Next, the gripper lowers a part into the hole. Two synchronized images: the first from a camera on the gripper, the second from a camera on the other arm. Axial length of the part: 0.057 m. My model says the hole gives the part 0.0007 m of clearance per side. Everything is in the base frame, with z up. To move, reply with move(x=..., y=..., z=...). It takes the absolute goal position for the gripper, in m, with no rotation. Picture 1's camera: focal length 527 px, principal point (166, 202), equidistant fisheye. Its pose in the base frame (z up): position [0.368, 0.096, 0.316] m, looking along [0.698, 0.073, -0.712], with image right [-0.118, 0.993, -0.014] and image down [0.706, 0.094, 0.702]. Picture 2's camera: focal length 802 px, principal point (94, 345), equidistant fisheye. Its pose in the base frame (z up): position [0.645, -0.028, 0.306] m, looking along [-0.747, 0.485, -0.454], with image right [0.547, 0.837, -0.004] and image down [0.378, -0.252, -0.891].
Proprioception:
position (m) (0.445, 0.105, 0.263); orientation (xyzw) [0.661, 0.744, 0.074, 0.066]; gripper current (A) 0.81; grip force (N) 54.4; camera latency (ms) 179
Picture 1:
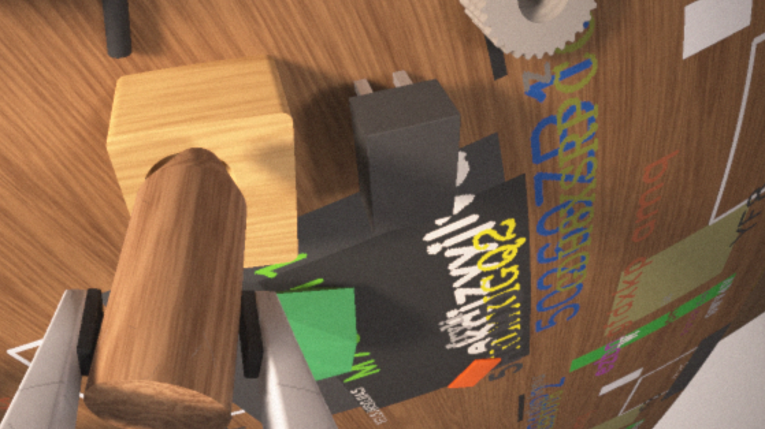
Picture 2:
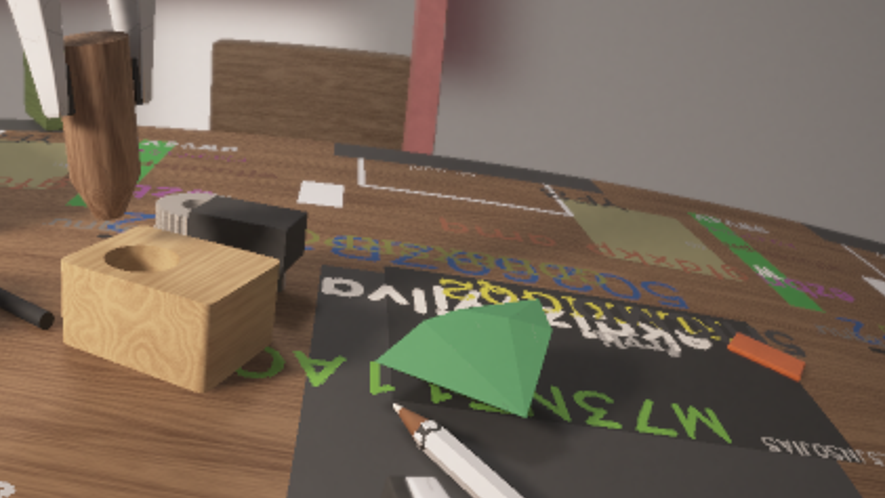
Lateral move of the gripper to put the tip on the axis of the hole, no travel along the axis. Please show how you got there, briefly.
Now at (0.445, 0.105, 0.263)
Move by (0.016, 0.001, 0.000)
x: 0.445 + 0.016 = 0.461
y: 0.105 + 0.001 = 0.106
z: 0.263 + 0.000 = 0.263
So: move(x=0.461, y=0.106, z=0.263)
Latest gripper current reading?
0.81 A
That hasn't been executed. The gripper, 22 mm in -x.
move(x=0.423, y=0.105, z=0.263)
